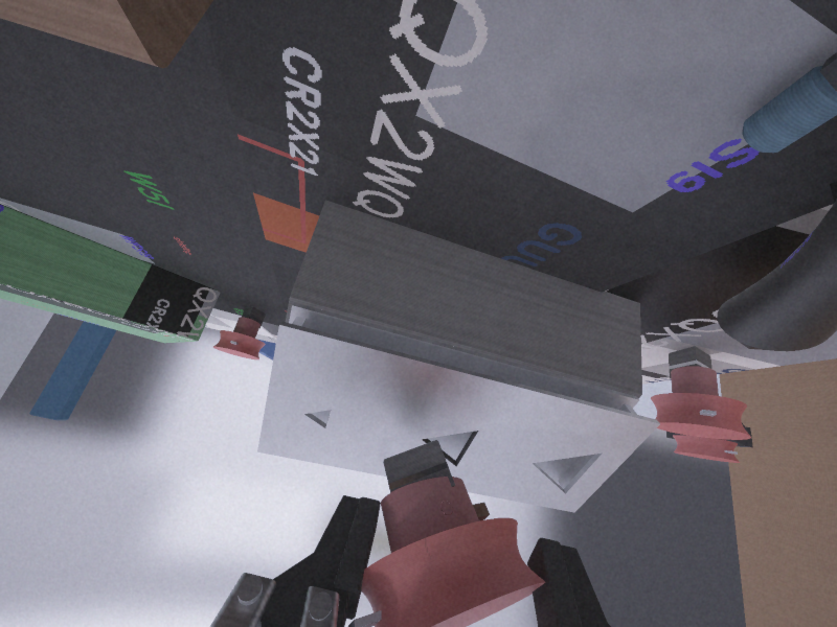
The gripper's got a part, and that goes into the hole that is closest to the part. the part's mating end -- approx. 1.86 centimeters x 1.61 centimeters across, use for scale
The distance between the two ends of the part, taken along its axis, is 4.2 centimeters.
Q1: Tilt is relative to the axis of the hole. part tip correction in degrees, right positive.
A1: 15

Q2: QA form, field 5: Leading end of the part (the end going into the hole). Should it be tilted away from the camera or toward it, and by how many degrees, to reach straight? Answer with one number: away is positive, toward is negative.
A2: 13°

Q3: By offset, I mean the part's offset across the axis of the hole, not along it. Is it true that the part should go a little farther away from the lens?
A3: Yes

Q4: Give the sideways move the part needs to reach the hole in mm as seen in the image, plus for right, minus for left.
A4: +14 mm

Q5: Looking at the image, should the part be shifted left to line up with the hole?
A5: No
